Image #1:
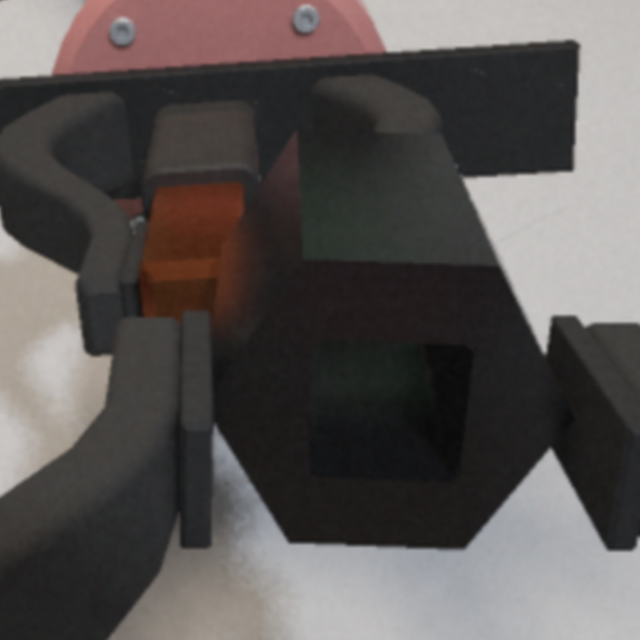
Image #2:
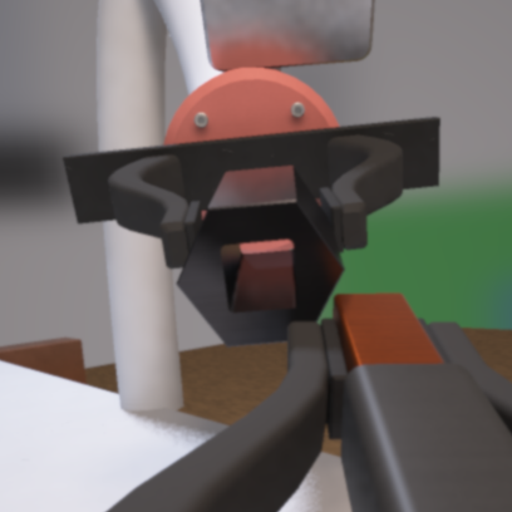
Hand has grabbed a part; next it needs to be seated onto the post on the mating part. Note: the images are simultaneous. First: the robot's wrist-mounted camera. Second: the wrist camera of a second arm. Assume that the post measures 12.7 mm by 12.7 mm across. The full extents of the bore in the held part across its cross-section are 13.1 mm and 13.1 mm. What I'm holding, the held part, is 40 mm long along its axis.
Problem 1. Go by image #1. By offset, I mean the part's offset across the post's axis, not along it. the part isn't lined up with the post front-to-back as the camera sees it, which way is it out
forward, toward the camera
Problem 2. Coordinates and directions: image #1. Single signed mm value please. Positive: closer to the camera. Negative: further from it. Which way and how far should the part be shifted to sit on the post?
-7.6
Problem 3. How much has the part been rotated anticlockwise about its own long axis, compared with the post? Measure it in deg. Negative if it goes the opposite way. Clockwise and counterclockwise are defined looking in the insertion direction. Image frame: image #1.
-5
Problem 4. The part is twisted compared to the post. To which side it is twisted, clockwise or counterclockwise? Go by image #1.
Clockwise
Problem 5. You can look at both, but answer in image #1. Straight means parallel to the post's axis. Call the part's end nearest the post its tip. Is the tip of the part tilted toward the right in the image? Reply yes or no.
yes
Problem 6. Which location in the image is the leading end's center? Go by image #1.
(360, 248)
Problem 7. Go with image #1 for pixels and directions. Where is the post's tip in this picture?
(195, 315)
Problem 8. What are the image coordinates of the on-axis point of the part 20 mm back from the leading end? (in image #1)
(372, 319)
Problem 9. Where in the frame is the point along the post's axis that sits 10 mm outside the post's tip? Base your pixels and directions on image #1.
(193, 350)
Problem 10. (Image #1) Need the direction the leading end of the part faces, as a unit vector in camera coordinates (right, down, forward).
[0.04, -0.43, 0.90]
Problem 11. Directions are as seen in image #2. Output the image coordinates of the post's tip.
(365, 322)
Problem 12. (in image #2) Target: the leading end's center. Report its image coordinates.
(260, 277)
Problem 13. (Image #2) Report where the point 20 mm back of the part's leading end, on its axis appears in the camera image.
(262, 247)
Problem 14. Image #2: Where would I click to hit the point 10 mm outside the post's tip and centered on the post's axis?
(357, 303)
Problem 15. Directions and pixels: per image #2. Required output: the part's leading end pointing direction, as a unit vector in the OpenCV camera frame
[-0.01, 0.39, -0.92]
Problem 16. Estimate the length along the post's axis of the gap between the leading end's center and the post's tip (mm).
2.7
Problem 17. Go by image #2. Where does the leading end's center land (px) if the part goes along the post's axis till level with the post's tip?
(260, 282)
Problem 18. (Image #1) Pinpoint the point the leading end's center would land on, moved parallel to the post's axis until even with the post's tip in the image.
(358, 240)
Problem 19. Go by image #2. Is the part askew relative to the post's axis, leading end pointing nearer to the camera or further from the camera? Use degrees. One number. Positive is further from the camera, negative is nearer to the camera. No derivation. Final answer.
-1
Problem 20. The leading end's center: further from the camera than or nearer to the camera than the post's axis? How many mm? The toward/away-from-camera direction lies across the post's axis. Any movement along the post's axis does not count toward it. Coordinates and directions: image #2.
12.2 mm nearer
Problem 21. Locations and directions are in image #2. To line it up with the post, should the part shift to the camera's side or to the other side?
the other side
